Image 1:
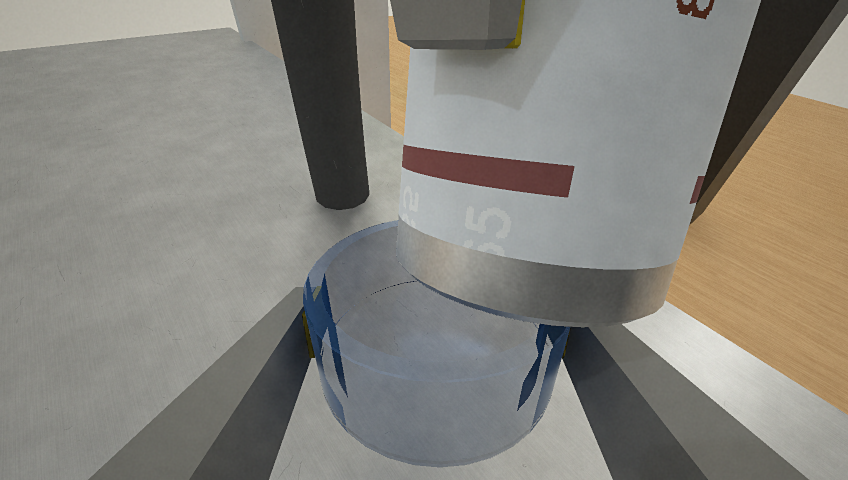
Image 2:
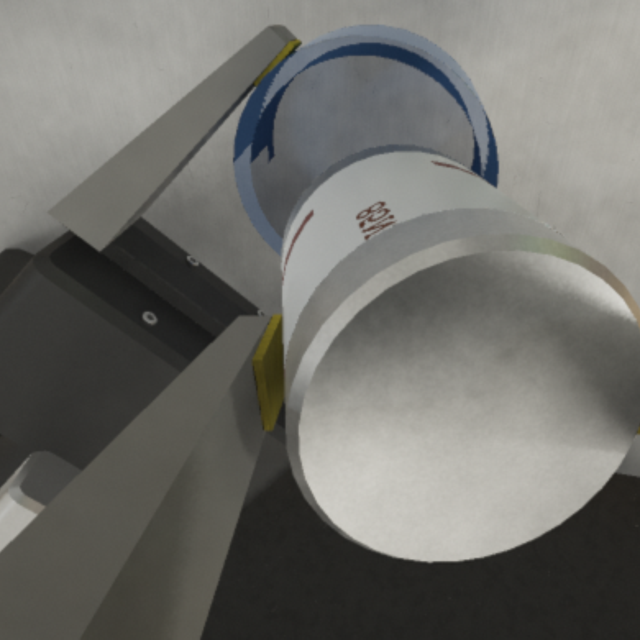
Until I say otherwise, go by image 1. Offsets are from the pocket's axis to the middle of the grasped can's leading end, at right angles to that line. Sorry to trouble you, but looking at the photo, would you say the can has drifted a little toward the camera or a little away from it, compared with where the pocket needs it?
toward
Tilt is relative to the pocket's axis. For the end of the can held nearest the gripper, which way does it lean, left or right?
right
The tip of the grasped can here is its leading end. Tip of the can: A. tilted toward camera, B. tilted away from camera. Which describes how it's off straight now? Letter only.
A
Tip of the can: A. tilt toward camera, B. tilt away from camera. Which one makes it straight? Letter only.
B
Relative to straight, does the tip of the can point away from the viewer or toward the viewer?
toward
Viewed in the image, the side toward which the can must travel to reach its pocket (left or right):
Left
